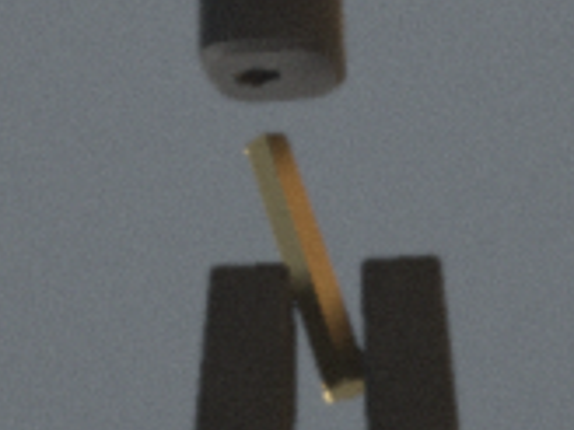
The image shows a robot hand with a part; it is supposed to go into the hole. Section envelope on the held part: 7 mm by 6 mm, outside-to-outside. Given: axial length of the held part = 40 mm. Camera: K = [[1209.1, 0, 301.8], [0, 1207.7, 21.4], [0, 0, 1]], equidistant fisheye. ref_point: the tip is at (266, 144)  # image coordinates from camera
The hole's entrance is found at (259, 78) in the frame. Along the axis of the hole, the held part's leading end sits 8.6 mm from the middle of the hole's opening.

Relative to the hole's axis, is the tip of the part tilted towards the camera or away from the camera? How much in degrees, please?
Away, 19 degrees
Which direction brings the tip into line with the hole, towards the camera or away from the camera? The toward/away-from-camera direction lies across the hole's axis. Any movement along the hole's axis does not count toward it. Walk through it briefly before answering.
Tip at (266, 144), hole at (259, 78)
Gap along the axis ≈ 8.6 mm
Pushed straight in, it lands at (265, 88)
Its miss has a component of 10.3 px away from the camera
Scale that way ≈ 2.42 px/mm
Offset = 10.3 / 2.42 = 4.3 mm
So: Towards
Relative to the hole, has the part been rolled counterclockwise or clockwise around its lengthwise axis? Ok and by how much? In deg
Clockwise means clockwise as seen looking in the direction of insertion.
Unclear from this view: probably between 7 degrees clockwise and 27 degrees counterclockwise. I'd look again from closer, or from another side.
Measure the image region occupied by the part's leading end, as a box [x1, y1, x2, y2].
[248, 132, 284, 155]
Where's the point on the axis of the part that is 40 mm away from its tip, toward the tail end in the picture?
(348, 389)
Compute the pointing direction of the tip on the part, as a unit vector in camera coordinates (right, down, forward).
[-0.27, -0.72, 0.64]
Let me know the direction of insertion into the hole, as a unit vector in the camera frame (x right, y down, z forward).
[-0.03, -0.92, 0.40]
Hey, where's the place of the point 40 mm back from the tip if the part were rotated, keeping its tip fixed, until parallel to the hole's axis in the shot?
(274, 424)
